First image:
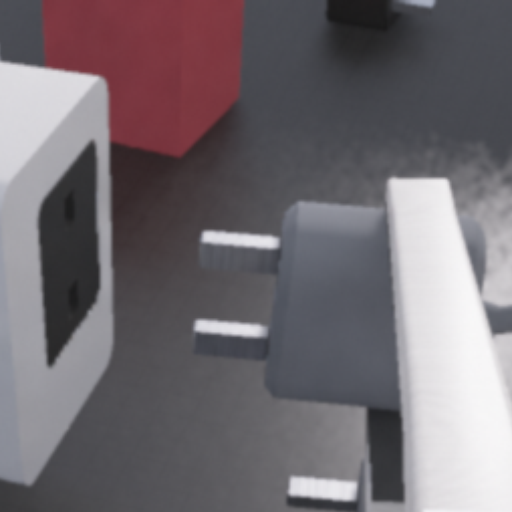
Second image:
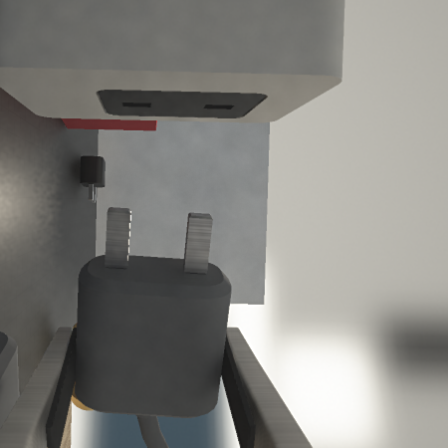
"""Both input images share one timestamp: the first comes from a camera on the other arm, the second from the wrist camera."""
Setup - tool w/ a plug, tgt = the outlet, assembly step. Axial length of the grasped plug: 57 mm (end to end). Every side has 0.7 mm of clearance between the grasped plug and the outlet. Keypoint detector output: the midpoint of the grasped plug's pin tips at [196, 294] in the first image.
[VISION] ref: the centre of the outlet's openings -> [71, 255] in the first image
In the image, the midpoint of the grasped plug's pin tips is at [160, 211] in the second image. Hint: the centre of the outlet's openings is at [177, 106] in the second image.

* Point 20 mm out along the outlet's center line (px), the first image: [158, 272]
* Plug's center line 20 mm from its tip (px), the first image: [290, 303]
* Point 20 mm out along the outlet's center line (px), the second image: [175, 180]
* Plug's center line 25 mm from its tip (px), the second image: [153, 296]
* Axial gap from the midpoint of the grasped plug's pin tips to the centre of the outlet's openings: 29 mm
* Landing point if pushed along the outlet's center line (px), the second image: [162, 105]
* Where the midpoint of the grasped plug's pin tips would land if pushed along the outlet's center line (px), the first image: [72, 271]
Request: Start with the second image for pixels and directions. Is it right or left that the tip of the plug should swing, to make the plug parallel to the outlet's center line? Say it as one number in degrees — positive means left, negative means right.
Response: 3
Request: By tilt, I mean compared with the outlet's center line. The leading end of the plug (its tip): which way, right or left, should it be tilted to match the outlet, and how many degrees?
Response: Left, 3°
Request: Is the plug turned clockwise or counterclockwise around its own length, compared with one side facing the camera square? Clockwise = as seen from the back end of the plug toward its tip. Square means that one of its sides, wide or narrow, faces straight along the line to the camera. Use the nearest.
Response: Clockwise
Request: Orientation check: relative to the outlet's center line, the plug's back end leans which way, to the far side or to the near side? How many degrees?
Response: 13° to the far side
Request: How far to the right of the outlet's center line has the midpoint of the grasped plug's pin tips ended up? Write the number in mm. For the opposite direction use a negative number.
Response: -4
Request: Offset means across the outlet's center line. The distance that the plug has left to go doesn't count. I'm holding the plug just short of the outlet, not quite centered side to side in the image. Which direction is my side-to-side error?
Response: Leftward.
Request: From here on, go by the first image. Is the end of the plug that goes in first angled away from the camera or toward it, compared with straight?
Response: toward
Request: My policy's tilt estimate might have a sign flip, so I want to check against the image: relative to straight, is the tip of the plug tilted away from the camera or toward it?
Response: The tip is tilted toward the camera.
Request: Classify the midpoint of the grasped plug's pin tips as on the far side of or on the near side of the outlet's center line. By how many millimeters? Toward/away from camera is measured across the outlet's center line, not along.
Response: 2 mm to the far side
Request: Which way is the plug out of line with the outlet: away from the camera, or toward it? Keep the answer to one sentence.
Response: It is out of line away from the camera.
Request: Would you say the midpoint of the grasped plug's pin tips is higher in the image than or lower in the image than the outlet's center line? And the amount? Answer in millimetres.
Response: 3 mm lower
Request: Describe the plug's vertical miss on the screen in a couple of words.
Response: Too far down
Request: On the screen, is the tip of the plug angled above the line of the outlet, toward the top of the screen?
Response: No
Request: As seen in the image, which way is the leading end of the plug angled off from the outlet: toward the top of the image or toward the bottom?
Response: bottom
